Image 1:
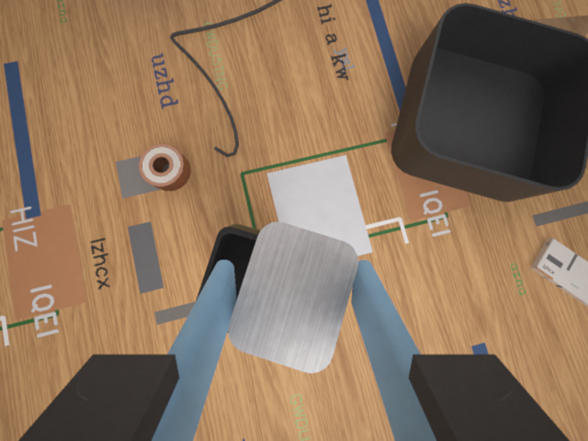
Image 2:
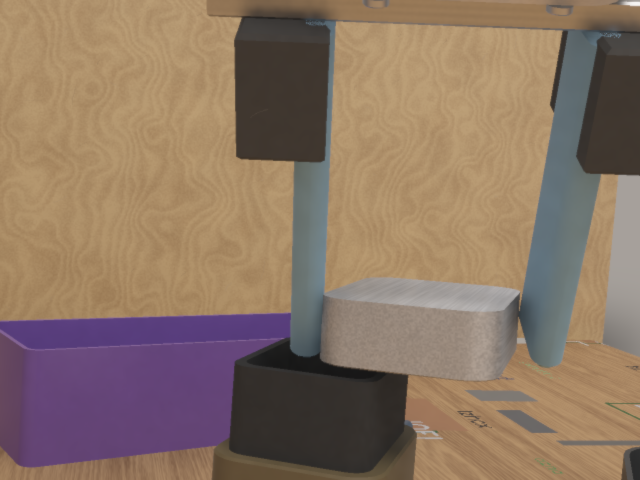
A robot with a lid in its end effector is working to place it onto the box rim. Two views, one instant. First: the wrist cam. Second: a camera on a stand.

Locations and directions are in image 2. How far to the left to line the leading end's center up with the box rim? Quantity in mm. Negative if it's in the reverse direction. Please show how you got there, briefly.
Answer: Leading end at (423, 353), box rim at (327, 357)
Gap along the axis ≈ 3.0 mm
Pushed straight on, it lands at (422, 366)
Its miss has a component of 95.4 px to the right
Scale that way ≈ 4.16 px/mm
Offset = 95.4 / 4.16 = 22.9 mm
Final answer: 22.9
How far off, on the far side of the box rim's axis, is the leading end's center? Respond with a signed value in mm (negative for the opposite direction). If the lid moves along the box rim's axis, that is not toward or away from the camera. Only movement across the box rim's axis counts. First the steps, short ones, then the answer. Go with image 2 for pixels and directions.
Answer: Leading end at (423, 353), box rim at (327, 357)
Gap along the axis ≈ 3.0 mm
Pushed straight on, it lands at (422, 366)
Its miss has a component of 1.1 px nearer to the camera
Scale that way ≈ 0.82 px/mm
Offset = 1.1 / 0.82 = 1.3 mm
Final answer: -1.3
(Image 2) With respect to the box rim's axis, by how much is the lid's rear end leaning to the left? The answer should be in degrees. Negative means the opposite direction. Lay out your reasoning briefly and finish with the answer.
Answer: Leading end at (423, 353)
10 mm back along its center line: (426, 312)
If it were straight, that would be at (426, 312)
The difference has a component of 0.9 px to the left
At about 4.23 px/mm, that's 0.9 / 4.23 = 0.2 mm
Its rear end leans asin(0.2 / 10) = 1° that way, so its leading end points to the right
Final answer: 1
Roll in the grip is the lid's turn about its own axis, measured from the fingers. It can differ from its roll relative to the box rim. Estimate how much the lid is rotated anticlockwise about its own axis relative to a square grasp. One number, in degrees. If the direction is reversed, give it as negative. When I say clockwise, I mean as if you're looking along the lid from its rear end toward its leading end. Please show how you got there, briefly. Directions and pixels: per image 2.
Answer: Across its leading end, its midline runs from (342, 345) to (508, 363)
Square in the fingers, that would run from (339, 349) to (507, 358)
So it's rolled about 17° clockwise
Final answer: -17
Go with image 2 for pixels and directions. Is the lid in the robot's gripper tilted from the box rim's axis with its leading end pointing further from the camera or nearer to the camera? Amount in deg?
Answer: 0°
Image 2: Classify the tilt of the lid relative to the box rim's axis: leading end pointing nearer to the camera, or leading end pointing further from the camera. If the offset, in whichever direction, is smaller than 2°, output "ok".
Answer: ok
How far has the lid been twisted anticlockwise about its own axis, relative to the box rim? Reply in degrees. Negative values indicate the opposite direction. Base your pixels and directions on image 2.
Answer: -1
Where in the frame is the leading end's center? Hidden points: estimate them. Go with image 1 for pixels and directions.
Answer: (293, 289)
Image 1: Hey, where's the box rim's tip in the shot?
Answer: (242, 282)
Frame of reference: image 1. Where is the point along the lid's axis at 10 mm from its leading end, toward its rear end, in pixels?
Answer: (294, 293)
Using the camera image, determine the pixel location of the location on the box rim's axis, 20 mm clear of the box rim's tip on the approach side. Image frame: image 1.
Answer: (233, 288)
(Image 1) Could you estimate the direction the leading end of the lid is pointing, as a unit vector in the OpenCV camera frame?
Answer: [-0.01, 0.11, 0.99]
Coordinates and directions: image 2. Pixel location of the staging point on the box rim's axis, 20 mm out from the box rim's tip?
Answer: (333, 275)
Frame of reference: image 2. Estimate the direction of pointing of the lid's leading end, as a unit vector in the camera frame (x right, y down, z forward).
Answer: [-0.05, 1.00, 0.07]
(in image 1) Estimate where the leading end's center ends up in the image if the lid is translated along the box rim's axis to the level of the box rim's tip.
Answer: (293, 288)
